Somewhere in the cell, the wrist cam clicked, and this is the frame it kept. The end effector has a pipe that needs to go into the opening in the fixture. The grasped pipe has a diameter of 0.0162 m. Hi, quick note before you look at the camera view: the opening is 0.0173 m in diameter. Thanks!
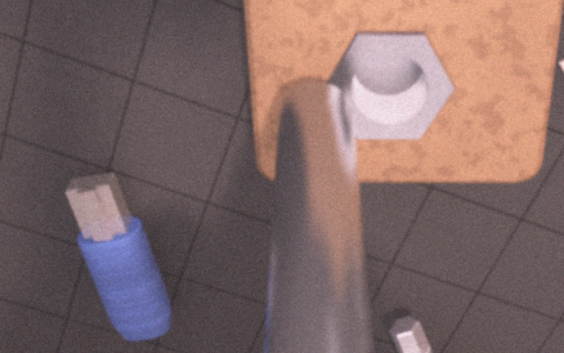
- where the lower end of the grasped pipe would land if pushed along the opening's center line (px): x=317, y=93

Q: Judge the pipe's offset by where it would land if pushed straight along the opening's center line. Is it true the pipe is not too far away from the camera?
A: No
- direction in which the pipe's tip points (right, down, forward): [-0.05, -0.58, 0.81]
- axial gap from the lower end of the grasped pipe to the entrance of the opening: 11.5 mm
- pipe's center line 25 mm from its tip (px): x=316, y=174
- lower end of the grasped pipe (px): x=315, y=116

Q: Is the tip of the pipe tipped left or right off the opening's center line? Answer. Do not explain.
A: left

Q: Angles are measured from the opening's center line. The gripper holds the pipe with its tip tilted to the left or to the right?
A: The tip is tilted to the left.
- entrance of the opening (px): x=389, y=89

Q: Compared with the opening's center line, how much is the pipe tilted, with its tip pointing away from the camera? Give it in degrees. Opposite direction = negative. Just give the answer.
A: 0

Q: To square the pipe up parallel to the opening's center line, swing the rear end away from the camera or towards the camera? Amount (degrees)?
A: 0°
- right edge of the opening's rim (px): x=428, y=89
